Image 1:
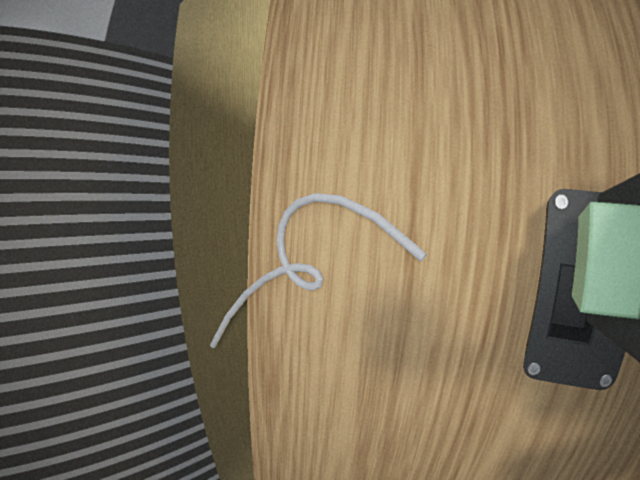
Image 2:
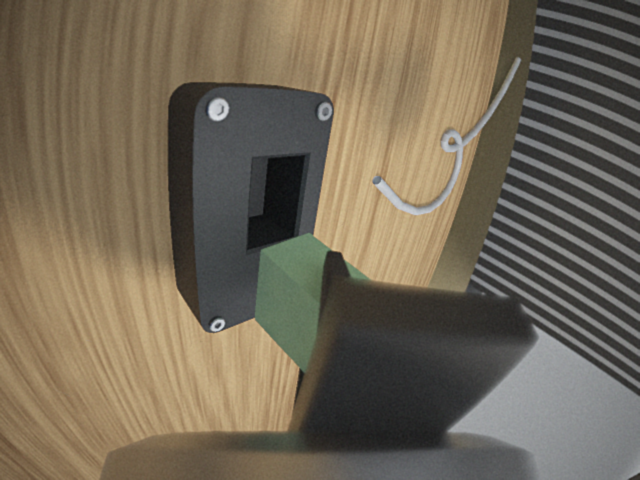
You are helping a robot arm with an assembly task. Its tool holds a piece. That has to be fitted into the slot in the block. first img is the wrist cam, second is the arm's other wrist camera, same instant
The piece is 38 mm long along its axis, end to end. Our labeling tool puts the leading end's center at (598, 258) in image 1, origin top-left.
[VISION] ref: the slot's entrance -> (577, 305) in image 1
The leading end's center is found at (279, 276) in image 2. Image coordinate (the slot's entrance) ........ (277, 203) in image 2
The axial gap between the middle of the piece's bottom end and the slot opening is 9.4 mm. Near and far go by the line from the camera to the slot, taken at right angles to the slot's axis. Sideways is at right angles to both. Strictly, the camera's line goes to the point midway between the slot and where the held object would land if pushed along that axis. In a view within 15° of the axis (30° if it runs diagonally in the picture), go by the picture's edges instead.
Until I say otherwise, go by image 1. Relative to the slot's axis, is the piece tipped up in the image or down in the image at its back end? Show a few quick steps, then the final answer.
Leading end at (598, 258)
30 mm back along its center line: (612, 259)
If it were straight, that would be at (616, 269)
The difference has a component of 9.5 px up in the image
At about 3.55 px/mm, that's 9.5 / 3.55 = 2.7 mm
Its back end leans asin(2.7 / 30) = 5° that way, so its leading end points down in the image
Answer: up

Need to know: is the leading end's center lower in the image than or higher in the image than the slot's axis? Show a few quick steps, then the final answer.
Leading end at (598, 258), slot at (577, 305)
Gap along the axis ≈ 9.4 mm
Pushed straight in, it lands at (593, 255)
Its miss has a component of 51.3 px up in the image
Scale that way ≈ 2.5 px/mm
Offset = 51.3 / 2.5 = 20.5 mm
Answer: higher

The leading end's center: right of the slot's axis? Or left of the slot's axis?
right

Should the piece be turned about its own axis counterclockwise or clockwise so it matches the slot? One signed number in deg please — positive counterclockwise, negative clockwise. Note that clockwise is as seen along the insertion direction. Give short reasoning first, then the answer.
Across its leading end, its midline runs from (593, 295) to (600, 220)
Matched to the slot, that would run from (592, 295) to (601, 220)
So it's rolled about 2° counterclockwise
Answer: -2
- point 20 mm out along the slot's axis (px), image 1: (583, 319)
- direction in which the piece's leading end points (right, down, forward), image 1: [0.65, 0.04, 0.76]
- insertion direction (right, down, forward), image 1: [0.62, -0.05, 0.79]
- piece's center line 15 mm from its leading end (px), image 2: (310, 305)
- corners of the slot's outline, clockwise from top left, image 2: (255, 160), (307, 155), (295, 238), (248, 251)
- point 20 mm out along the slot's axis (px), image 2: (319, 231)
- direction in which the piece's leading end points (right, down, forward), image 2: [-0.68, -0.51, 0.53]
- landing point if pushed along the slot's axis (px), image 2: (263, 262)
